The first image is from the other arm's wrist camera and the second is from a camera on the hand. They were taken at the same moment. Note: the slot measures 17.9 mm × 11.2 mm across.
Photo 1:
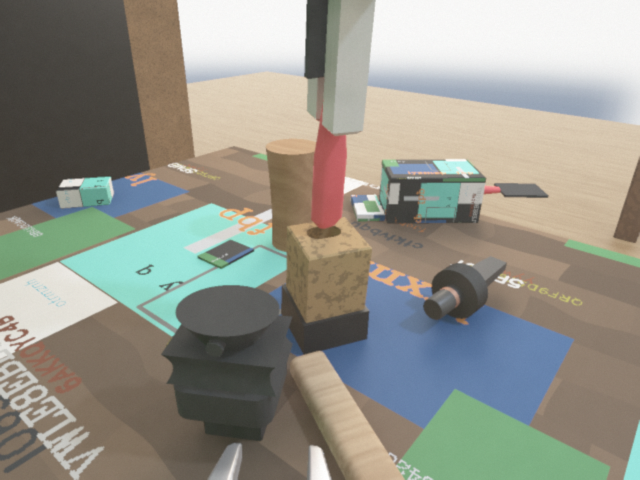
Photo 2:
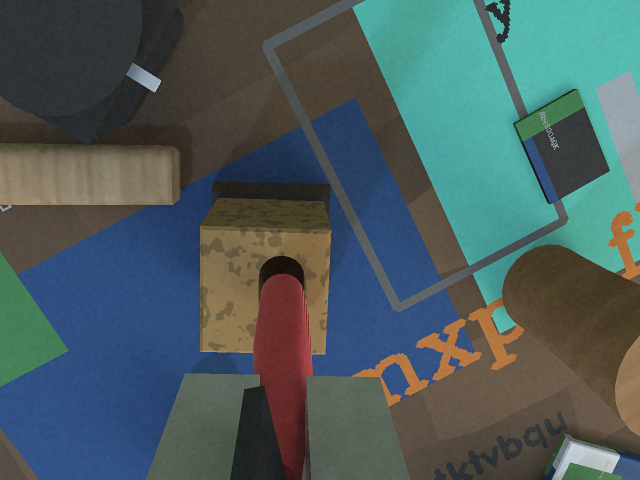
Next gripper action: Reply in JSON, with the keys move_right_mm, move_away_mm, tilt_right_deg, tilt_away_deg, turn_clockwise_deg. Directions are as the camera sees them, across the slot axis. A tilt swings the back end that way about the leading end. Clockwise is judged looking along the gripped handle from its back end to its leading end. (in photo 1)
{"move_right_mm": -0.9, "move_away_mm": -1.6, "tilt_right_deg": 0, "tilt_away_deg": 0, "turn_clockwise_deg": 14}

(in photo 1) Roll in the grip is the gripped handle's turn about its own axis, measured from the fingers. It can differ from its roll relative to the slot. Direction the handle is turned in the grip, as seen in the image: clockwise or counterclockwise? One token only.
counterclockwise

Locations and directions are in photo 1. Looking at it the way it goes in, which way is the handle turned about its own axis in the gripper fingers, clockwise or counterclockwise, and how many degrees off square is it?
14° counterclockwise

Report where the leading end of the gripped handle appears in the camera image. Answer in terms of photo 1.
[326, 224]

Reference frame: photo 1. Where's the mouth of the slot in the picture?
[323, 232]

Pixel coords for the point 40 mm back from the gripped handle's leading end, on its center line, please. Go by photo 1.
[330, 148]

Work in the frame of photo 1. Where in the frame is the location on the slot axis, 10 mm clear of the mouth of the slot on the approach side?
[325, 214]

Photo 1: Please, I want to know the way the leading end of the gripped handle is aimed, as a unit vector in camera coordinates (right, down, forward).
[-0.05, 0.84, 0.54]

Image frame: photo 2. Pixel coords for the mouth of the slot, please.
[281, 290]

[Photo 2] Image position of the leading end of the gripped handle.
[285, 301]

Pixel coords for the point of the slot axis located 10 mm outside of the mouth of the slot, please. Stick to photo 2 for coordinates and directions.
[280, 304]

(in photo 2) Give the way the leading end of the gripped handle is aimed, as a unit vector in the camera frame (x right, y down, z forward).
[-0.04, -0.24, 0.97]

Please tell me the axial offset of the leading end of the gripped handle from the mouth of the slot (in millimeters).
4 mm

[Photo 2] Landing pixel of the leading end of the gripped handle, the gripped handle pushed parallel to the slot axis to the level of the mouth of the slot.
[285, 296]

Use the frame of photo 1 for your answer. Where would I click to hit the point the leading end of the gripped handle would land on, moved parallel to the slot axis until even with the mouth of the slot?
[325, 230]
